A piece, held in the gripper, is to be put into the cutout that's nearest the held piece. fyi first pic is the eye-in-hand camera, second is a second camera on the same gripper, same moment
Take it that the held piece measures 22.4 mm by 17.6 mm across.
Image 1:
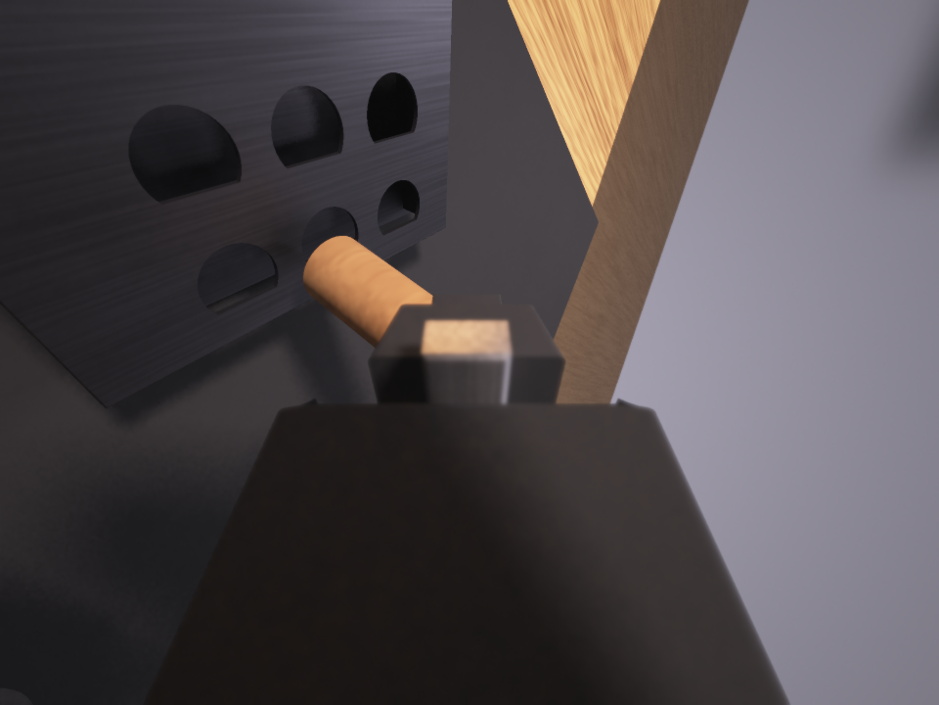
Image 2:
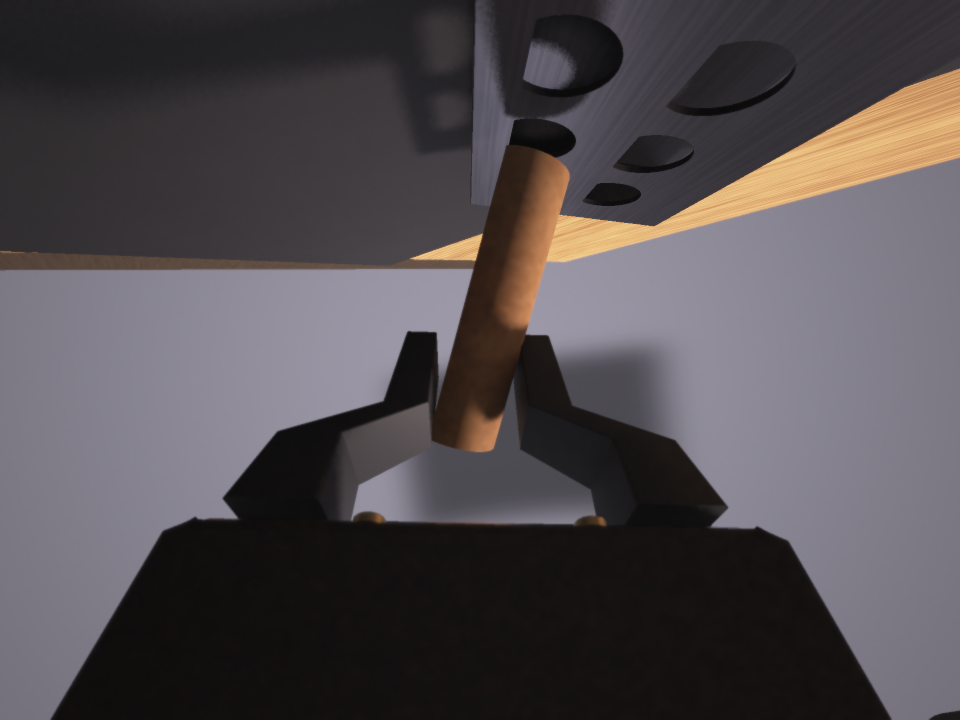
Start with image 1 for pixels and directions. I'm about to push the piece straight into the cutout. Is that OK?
No. Swing the piece's tail end 6° toward the top of the picture and 6° to the near side, pivoting on its tip. Shift the piece 7.4 mm toward the top of the picture and 4.4 mm to the far side. Then guide it straight in.
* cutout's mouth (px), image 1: (331, 241)
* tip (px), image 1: (333, 268)
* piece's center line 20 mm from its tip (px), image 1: (378, 302)
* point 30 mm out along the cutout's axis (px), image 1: (395, 276)
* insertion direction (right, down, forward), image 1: [-0.79, -0.47, 0.39]
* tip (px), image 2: (526, 168)
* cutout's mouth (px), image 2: (533, 141)
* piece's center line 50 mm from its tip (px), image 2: (475, 356)
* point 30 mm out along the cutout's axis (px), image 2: (520, 251)
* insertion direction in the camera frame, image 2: [0.11, -0.99, -0.09]
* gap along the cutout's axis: 10.9 mm
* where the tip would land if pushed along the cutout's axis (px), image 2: (532, 124)
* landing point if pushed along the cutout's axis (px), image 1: (312, 255)
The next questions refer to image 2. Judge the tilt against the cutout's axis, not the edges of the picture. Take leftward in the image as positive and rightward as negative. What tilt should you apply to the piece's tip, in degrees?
9°
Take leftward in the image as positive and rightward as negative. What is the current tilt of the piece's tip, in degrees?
-9°
